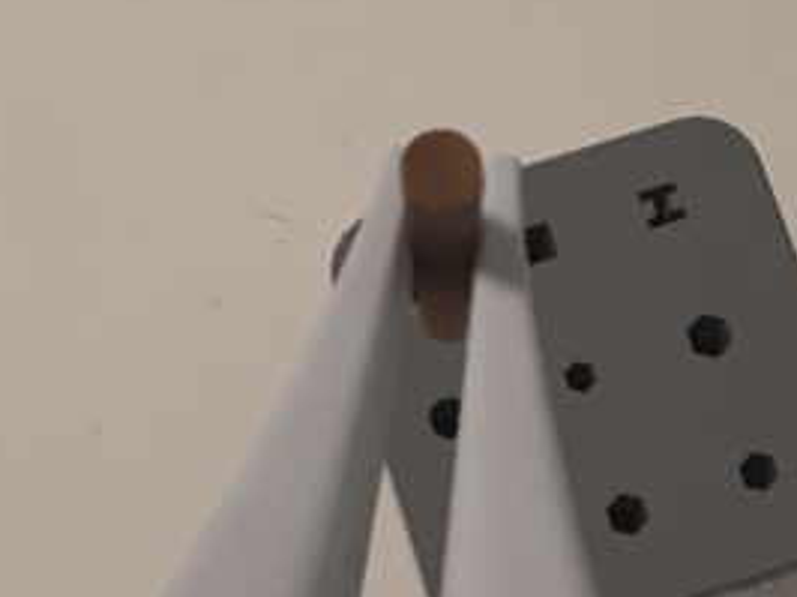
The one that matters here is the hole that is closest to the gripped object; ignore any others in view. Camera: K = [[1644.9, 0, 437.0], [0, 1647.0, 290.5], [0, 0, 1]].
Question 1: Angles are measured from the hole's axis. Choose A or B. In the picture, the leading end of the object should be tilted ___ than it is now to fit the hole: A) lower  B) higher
A
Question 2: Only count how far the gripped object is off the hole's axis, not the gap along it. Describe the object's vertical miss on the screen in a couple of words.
Too far down
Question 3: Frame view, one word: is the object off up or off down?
down
